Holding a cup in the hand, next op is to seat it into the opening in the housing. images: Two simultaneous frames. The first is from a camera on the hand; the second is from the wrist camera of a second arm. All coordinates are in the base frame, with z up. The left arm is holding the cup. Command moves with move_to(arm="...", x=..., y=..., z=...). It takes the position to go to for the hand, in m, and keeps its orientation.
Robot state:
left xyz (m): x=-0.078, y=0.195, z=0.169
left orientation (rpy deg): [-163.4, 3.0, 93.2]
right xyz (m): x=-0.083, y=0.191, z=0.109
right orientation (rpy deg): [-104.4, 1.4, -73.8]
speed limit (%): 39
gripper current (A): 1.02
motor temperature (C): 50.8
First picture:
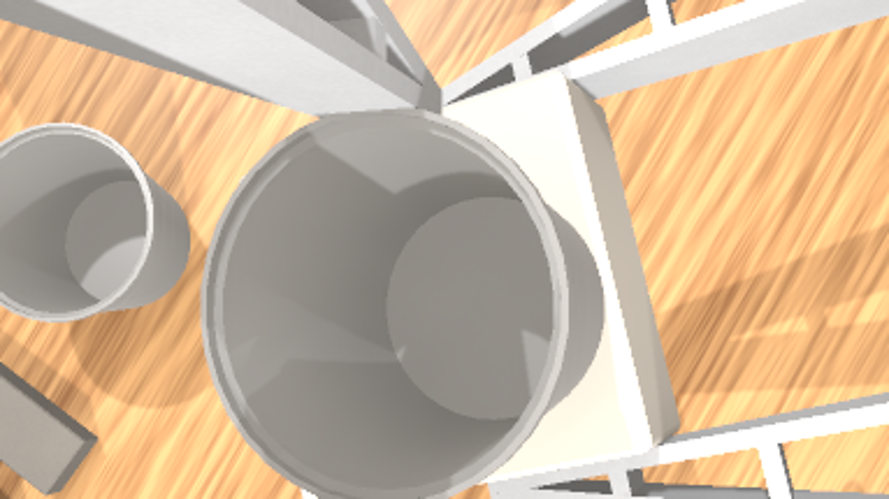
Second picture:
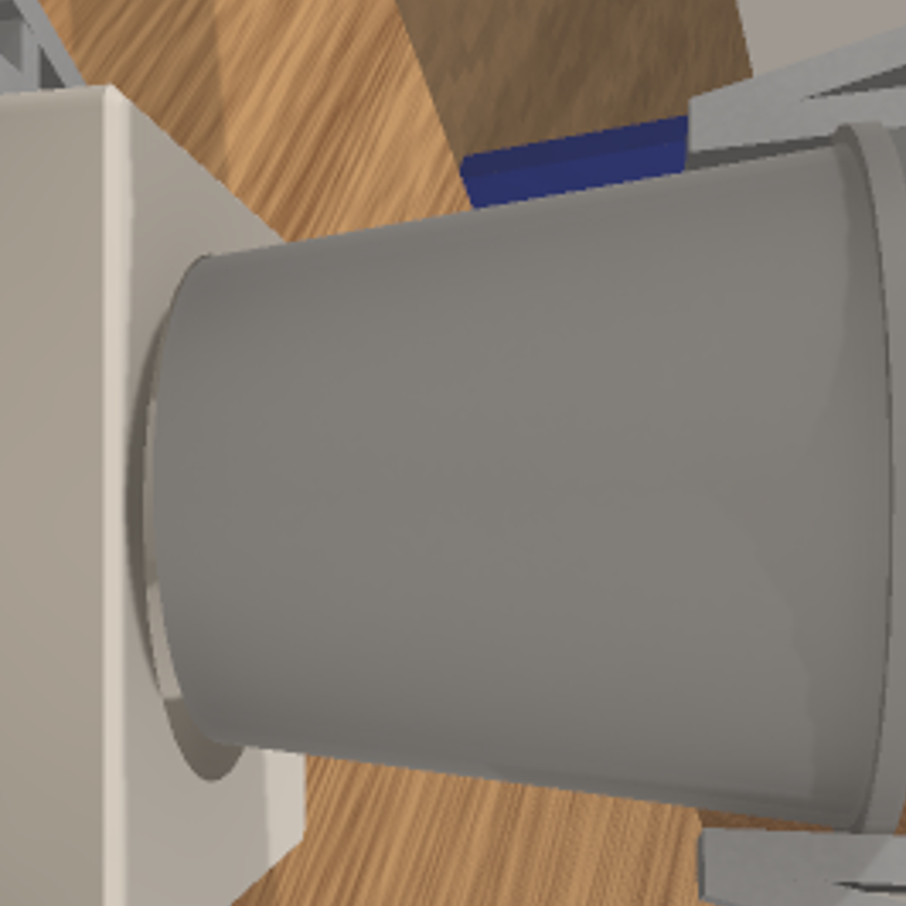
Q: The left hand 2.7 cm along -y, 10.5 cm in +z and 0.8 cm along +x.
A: move_to(arm="left", x=-0.070, y=0.168, z=0.274)

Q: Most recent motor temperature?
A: 50.8 C
